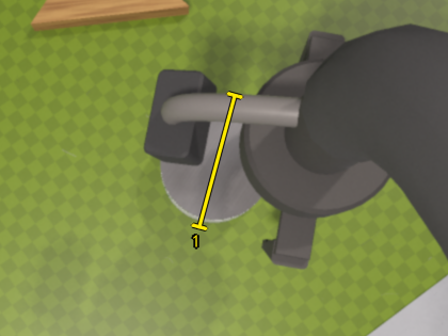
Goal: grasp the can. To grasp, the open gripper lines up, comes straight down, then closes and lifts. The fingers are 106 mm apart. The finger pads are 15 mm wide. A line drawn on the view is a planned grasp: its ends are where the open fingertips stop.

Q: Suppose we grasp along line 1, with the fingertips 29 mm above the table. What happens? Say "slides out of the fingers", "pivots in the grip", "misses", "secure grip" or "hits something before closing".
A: secure grip
